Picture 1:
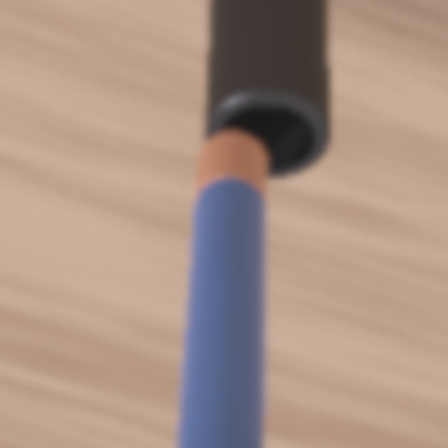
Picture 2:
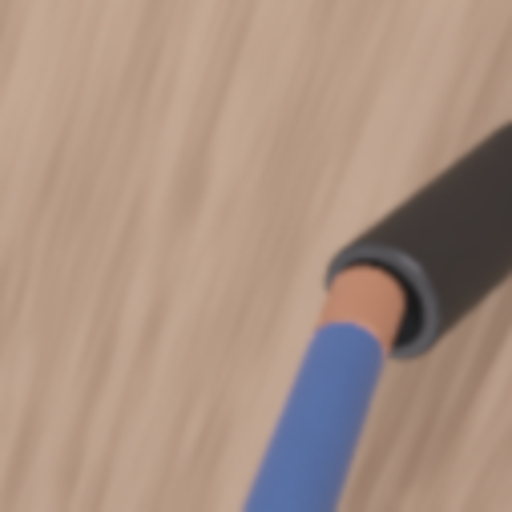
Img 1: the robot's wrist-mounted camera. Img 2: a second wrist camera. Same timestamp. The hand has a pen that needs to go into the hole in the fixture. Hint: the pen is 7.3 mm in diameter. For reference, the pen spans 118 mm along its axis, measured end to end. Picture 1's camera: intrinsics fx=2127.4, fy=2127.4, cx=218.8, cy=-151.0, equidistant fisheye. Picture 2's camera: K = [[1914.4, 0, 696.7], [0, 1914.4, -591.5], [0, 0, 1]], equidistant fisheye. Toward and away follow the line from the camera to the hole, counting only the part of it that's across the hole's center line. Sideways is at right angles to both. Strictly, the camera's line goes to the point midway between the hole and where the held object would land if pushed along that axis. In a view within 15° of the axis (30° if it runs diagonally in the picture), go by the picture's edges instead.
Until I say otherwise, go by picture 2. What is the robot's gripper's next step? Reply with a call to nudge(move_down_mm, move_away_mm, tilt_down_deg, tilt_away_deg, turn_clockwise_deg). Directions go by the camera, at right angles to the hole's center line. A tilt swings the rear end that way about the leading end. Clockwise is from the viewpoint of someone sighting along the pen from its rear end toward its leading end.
nudge(1.4, 3.8, -15, 15, 0)
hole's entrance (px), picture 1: (267, 138)
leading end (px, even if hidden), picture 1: (232, 159)
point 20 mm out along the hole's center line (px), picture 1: (265, 281)
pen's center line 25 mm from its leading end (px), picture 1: (227, 272)
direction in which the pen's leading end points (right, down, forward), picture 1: [0.02, -0.29, 0.96]
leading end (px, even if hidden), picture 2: (367, 295)
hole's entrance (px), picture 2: (380, 303)
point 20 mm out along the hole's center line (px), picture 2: (271, 392)
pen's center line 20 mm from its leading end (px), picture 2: (330, 399)
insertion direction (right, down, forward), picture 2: [0.37, -0.05, 0.93]
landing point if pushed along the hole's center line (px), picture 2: (392, 275)
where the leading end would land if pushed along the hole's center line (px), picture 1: (233, 127)
